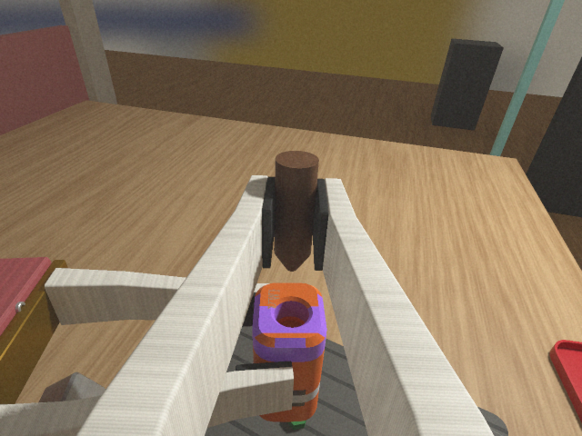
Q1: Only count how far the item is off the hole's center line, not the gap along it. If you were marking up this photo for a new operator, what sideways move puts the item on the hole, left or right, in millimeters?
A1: Right, 1 mm
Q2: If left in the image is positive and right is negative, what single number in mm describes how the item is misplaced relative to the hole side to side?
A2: +1 mm
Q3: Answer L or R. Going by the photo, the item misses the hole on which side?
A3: L
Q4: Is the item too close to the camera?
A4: Yes.
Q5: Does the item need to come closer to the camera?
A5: No.
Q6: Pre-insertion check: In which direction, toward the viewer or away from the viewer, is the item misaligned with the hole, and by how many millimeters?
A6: Toward the viewer, 2 mm
